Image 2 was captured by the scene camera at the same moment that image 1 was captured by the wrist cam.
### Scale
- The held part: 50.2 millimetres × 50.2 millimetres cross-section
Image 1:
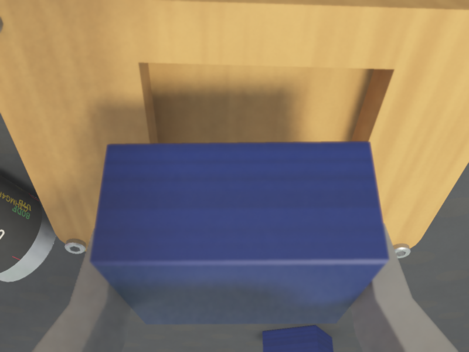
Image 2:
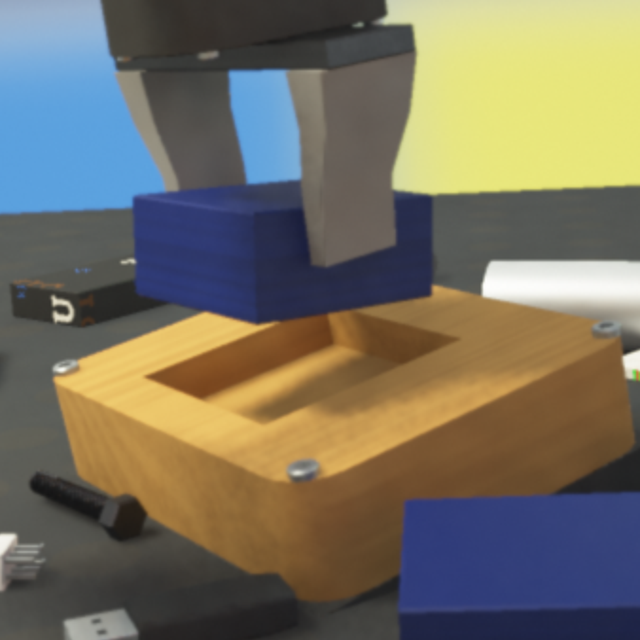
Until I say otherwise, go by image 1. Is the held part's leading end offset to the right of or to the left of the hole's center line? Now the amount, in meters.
Left, 0.005 m
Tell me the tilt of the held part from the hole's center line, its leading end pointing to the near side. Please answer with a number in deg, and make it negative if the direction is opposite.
12
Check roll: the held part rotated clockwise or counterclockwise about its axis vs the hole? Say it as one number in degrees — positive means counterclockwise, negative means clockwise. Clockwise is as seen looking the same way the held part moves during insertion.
3
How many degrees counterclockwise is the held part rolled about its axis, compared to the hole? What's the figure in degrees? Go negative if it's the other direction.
3
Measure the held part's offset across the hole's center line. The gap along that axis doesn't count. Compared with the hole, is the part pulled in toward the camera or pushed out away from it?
Pulled in
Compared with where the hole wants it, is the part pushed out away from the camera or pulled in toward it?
Pulled in
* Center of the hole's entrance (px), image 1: [257, 153]
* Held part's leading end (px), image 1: [239, 198]
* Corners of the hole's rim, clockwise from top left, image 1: [138, 62], [394, 69], [341, 217], [159, 214]
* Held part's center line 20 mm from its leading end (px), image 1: [239, 281]
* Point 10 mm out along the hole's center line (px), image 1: [259, 182]
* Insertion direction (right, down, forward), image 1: [-0.01, -0.76, 0.65]
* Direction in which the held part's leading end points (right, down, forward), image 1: [0.00, -0.88, 0.48]
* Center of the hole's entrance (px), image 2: [298, 358]
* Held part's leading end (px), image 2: [282, 296]
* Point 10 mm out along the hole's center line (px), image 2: [290, 319]
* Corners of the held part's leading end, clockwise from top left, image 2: [139, 295], [303, 272], [429, 297], [257, 325]
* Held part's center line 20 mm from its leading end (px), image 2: [280, 212]
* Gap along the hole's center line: 0.018 m
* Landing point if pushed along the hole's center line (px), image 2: [297, 367]
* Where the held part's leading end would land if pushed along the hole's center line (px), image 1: [238, 142]
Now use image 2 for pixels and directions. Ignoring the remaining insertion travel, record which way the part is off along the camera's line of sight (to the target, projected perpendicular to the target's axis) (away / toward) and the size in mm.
Toward, 7 mm
